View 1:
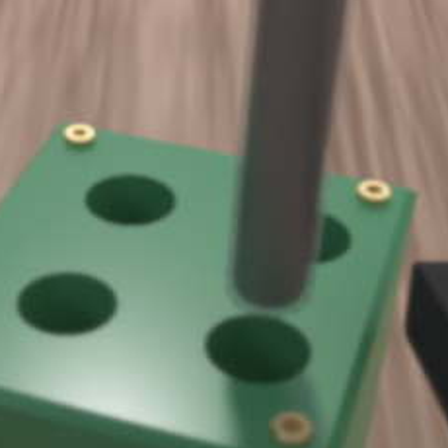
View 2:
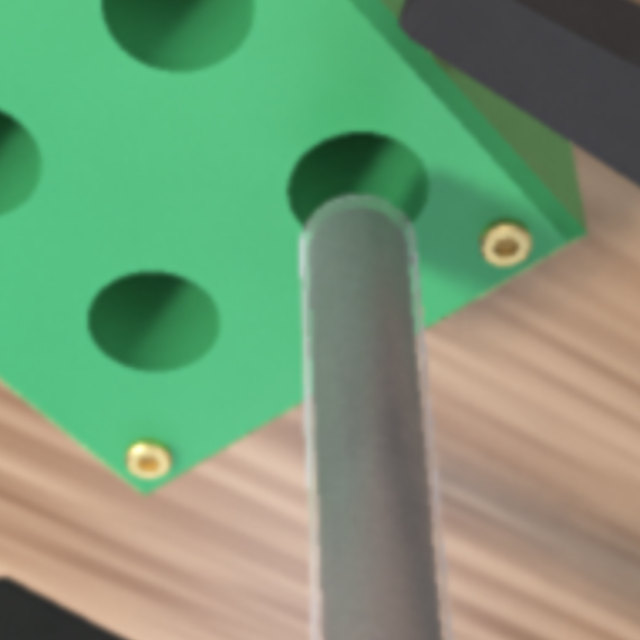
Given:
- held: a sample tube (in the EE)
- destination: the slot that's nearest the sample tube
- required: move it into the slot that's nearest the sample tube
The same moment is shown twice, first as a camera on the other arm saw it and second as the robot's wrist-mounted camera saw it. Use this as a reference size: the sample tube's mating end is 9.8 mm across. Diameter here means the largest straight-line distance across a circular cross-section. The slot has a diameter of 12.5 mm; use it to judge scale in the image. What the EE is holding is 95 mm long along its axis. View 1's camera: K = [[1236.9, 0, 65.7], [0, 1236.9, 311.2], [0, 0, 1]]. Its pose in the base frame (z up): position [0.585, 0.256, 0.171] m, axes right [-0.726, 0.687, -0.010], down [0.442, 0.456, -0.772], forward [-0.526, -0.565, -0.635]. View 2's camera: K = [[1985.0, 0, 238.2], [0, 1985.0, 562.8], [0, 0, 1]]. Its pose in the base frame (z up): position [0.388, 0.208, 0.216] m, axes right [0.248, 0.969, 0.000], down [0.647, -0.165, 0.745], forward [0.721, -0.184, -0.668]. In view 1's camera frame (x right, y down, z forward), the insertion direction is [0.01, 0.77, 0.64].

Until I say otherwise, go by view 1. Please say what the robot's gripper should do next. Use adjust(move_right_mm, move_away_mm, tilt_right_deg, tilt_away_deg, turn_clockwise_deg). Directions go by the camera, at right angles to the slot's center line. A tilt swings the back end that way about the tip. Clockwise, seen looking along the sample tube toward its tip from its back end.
adjust(-0.4, -0.9, 0, 0, 0)
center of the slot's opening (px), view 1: (257, 348)
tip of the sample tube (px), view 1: (267, 293)
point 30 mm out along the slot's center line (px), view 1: (284, 125)
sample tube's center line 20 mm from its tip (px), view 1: (285, 142)
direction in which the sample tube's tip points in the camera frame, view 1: [0.01, 0.77, 0.64]
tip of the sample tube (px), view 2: (357, 236)
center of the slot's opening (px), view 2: (358, 190)
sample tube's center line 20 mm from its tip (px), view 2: (367, 399)
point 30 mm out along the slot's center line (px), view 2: (373, 430)
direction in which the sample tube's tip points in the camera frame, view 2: [0.00, -0.75, 0.67]
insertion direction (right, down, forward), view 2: [0.00, -0.74, 0.67]
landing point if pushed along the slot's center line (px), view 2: (353, 182)
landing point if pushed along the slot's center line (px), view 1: (261, 343)

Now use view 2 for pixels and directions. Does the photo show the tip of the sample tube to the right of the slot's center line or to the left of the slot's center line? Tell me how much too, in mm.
0.3 mm left
